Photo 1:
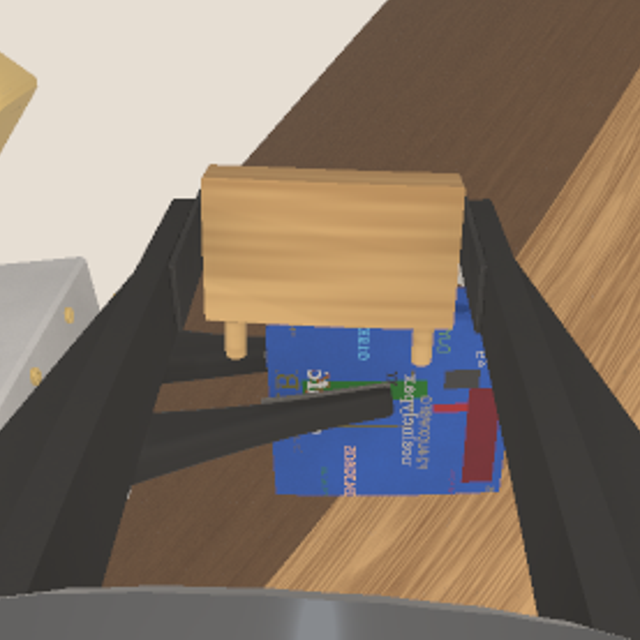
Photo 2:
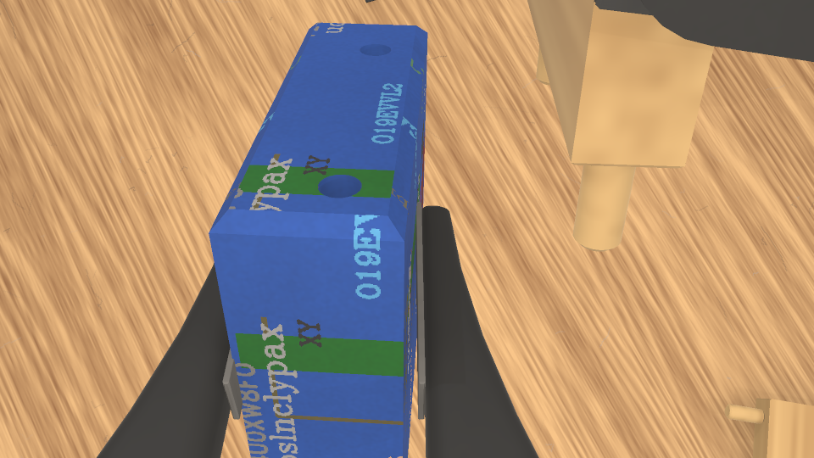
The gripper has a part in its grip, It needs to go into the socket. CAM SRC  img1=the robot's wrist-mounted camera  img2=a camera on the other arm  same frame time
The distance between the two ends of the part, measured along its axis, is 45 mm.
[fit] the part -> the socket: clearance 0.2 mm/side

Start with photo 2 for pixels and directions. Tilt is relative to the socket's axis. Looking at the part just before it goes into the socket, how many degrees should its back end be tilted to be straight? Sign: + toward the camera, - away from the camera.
+2°
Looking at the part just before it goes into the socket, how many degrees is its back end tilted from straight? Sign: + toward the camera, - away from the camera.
-2°
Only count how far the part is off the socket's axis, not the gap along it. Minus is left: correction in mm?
-27.5 mm
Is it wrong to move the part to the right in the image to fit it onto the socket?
Yes
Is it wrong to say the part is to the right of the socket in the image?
No
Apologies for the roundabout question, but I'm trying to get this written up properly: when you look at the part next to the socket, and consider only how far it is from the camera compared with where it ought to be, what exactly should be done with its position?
Move it farther from the camera
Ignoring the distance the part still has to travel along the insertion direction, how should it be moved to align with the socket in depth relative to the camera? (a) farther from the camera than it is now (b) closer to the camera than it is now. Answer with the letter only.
a
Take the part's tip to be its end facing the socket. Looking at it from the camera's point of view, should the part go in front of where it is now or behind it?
behind
